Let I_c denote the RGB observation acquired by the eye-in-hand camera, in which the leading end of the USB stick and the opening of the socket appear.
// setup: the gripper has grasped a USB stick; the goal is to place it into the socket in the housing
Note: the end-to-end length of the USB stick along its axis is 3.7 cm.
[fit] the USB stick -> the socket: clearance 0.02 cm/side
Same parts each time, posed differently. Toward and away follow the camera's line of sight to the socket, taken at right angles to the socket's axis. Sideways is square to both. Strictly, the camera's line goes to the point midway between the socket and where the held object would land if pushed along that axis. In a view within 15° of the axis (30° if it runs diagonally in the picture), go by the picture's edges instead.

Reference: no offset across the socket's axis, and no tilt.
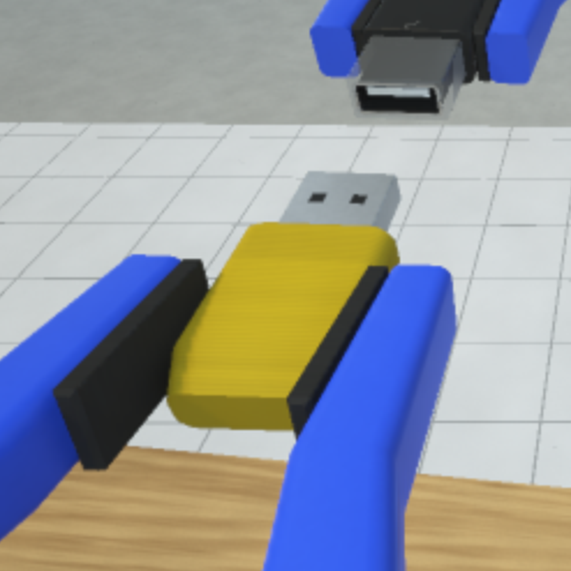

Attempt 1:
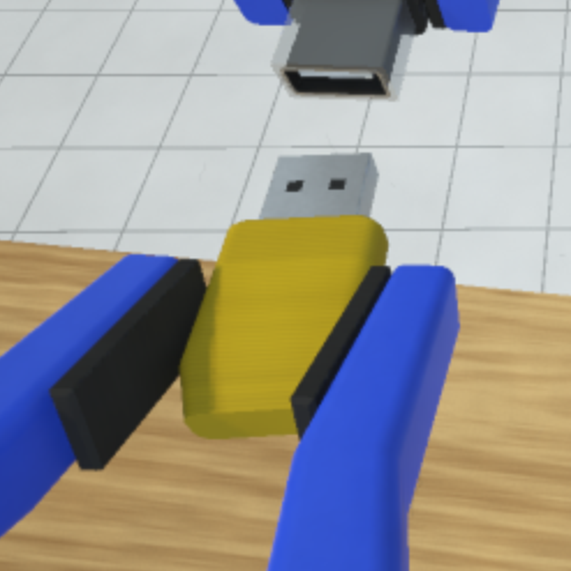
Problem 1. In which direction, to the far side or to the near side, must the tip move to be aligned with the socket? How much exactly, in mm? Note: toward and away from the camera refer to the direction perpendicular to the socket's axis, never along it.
5 mm to the near side

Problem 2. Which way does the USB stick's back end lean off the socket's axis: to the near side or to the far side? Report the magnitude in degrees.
12° to the near side

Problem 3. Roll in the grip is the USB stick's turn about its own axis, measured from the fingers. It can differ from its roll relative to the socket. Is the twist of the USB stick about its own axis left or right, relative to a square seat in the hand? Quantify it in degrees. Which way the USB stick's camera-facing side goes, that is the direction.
1° left

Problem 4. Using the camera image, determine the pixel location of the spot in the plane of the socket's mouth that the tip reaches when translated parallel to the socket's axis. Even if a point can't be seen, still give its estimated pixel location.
(345, 108)

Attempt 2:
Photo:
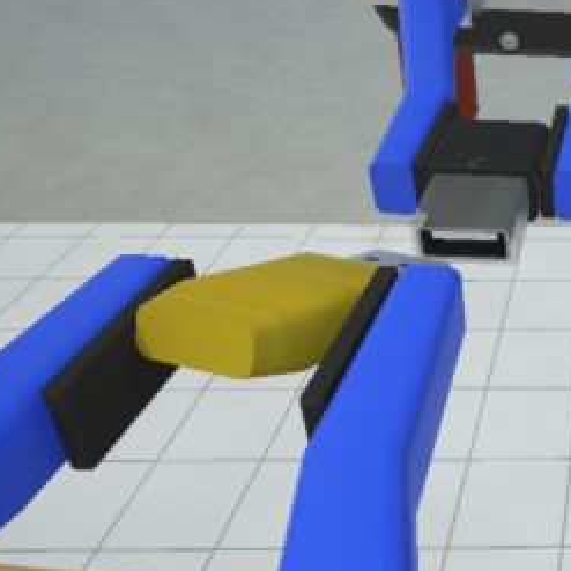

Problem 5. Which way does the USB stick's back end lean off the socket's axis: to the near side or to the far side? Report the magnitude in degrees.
19° to the near side

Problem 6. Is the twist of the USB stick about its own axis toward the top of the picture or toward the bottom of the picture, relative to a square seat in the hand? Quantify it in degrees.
4° down

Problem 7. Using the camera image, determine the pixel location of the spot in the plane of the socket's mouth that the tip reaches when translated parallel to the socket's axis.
(424, 243)

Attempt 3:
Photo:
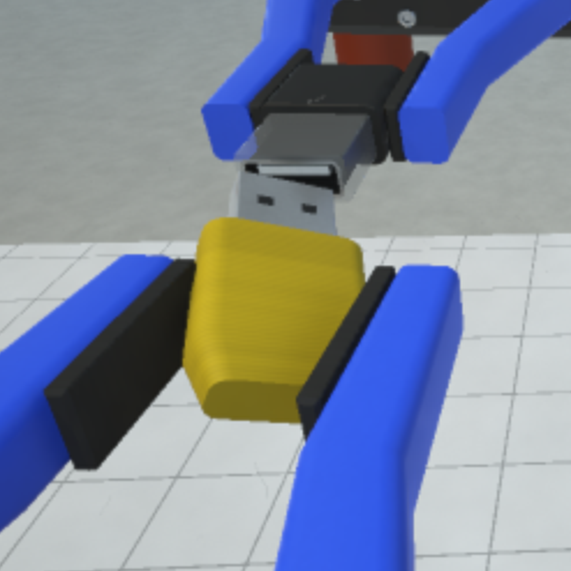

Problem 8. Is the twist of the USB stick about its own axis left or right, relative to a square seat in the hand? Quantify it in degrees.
29° right

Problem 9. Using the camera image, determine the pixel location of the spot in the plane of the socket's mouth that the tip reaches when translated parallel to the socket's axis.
(292, 178)

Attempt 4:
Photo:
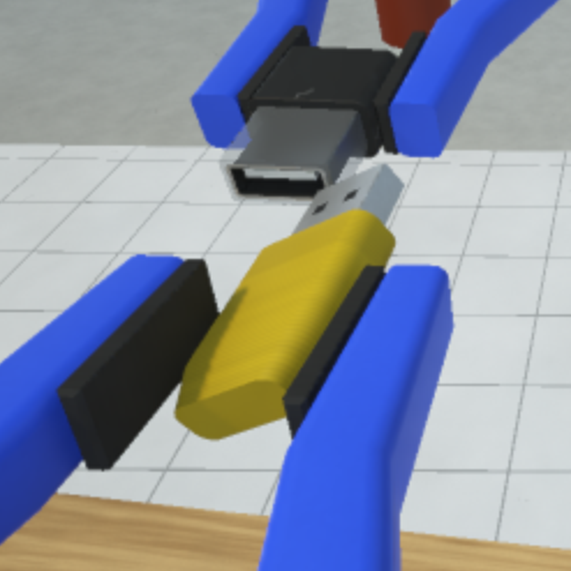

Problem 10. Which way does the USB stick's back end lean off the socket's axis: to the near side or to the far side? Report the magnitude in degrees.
0°

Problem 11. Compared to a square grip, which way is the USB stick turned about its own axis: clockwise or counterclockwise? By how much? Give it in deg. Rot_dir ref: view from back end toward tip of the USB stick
29° counterclockwise

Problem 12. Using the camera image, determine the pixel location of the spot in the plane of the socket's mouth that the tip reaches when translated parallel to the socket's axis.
(362, 186)
